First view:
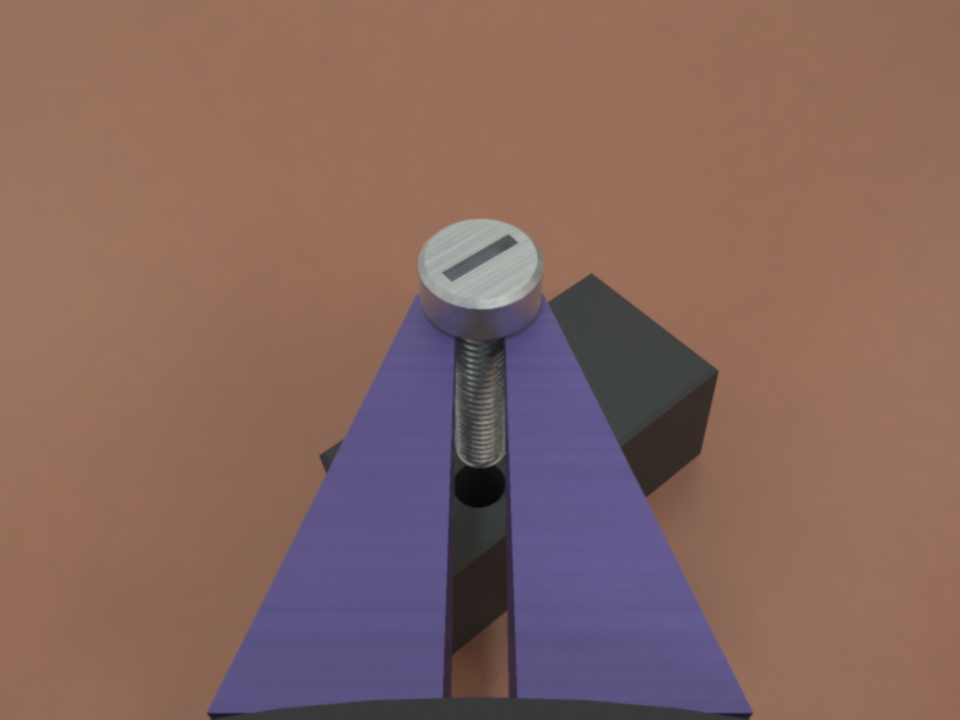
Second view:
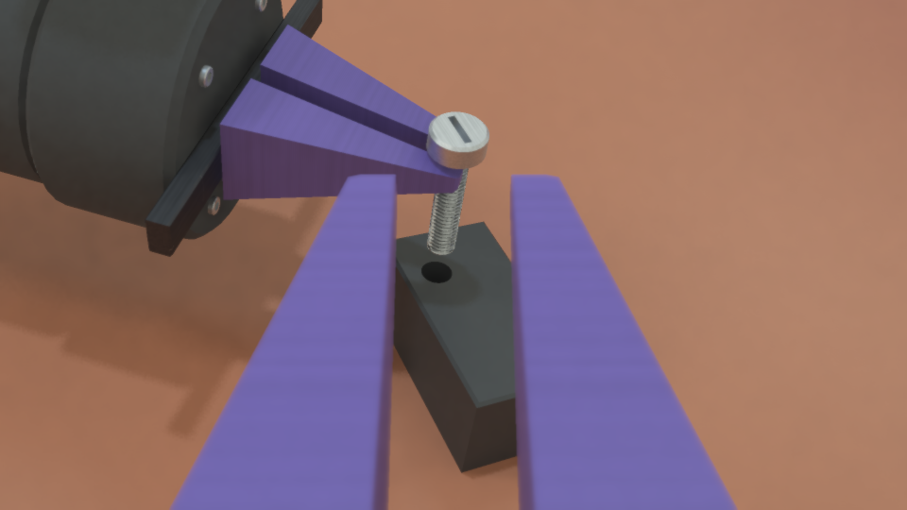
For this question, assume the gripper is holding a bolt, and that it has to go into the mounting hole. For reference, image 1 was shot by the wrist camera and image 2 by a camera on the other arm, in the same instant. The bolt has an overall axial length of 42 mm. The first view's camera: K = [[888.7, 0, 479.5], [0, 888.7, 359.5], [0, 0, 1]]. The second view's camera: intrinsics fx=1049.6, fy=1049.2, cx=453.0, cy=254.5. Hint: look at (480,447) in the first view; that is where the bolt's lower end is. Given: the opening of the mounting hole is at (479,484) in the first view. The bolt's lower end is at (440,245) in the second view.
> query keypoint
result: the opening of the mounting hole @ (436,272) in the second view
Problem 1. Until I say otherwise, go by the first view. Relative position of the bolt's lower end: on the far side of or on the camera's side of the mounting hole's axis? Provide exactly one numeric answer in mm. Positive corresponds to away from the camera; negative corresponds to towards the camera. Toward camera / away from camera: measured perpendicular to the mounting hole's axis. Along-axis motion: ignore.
0
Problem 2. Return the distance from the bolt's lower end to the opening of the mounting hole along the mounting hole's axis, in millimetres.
11
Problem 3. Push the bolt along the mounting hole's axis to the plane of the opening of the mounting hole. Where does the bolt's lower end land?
(485,484)
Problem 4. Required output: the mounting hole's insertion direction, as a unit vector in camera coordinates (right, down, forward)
[0.07, 0.62, 0.78]
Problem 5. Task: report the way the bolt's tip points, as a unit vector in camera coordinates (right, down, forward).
[0.00, 0.62, 0.78]
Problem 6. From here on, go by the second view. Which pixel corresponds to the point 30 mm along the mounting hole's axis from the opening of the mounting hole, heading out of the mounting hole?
(451,190)
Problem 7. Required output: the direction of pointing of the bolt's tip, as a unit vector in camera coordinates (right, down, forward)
[-0.12, 0.68, 0.72]
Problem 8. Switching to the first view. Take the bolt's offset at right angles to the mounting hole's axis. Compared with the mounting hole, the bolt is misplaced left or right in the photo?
Right
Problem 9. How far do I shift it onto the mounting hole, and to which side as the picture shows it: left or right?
1 mm to the left
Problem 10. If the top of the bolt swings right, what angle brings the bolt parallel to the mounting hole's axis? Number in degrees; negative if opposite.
-4
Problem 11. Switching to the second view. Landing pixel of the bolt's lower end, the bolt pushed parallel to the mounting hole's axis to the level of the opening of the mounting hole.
(435,274)
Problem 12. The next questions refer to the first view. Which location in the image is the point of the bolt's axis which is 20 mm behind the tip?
(480,369)
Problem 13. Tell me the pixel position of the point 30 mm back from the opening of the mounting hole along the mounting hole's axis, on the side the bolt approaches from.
(463,374)
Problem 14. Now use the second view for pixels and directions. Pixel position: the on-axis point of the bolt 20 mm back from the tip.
(449,193)
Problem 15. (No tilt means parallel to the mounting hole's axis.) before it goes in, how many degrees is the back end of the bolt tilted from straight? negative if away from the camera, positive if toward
+4°
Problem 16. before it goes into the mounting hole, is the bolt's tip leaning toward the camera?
no
